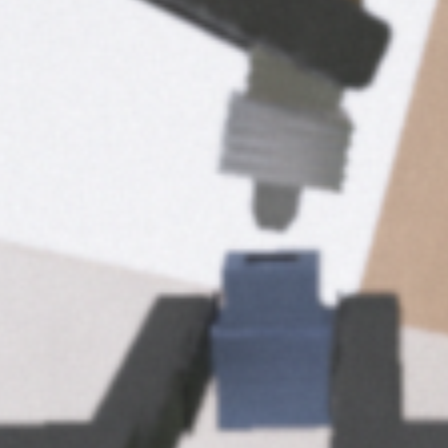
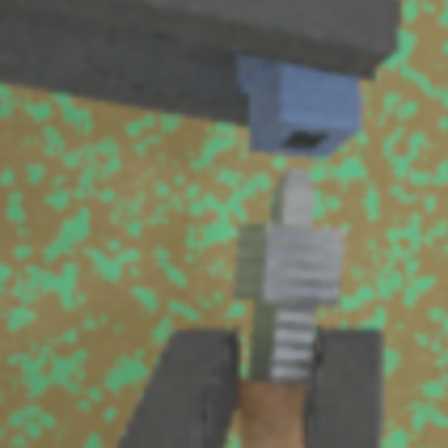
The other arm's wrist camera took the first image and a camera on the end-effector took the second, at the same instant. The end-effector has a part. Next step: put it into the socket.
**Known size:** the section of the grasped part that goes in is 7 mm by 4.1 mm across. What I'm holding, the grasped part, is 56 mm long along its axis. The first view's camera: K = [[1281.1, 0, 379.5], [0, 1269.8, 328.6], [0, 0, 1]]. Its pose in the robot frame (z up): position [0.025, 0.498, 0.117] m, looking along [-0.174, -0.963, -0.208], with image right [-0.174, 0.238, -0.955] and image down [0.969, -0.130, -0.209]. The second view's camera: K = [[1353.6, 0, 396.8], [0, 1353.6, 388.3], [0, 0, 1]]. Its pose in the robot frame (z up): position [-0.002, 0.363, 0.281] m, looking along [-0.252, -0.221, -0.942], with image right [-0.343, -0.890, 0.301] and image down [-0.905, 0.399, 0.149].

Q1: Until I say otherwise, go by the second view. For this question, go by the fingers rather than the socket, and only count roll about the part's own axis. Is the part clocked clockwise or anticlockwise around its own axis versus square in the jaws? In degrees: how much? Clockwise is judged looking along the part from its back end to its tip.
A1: Clockwise, 20°
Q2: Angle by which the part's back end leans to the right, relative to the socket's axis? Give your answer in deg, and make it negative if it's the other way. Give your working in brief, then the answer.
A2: Tip at [295, 170]
30 mm back along its center line: [276, 388]
If it were straight, that would be at [297, 387]
The difference has a component of 21.4 px to the left
At about 7.35 px/mm, that's 21.4 / 7.35 = 2.9 mm
Its back end leans asin(2.9 / 30) = 6° that way, so its tip points to the right
Answer: -6
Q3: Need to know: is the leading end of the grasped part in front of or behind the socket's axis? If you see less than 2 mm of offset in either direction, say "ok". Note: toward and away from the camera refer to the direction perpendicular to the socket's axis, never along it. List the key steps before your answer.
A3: The second view: tip at [295, 170], socket at [304, 141]
The first view: tip at [270, 230], socket at [272, 258]
Let g be the gap along the axis, d the offset away from the second view's camera, and s the offset to the right in the second view
s ≈ -1.3 mm
In the second view it looks 4.0 mm out along the axis: 0.95 g + 0.31 d = 4.0
In the first view it looks -0.1 mm across the axis (right is positive): 0.96 d - 0.29 s = -0.1
Solving: g = 4.4 mm, d = -0.5 mm
Answer: ok
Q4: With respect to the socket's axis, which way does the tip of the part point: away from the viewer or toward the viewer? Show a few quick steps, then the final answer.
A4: If it were straight, the part would be seen about 73° from end-on
It's seen about 84° from end-on
Its back end leans 84 - 73 = 11° away from the viewer, so its tip points toward the viewer
Answer: Toward
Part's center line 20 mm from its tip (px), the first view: [294, 91]
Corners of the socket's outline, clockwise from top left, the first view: [246, 254], [298, 253], [298, 261], [245, 262]
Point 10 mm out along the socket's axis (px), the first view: [269, 189]
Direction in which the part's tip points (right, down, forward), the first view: [-0.19, 0.93, 0.31]
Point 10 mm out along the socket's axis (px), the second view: [304, 211]
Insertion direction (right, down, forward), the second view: [-0.02, -0.99, 0.13]
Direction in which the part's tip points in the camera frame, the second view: [0.09, -0.99, -0.04]
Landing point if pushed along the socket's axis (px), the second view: [294, 139]
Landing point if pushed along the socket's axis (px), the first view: [271, 260]
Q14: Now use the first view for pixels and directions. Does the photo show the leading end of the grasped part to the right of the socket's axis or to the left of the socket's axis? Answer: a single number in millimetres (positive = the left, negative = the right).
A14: 0.1
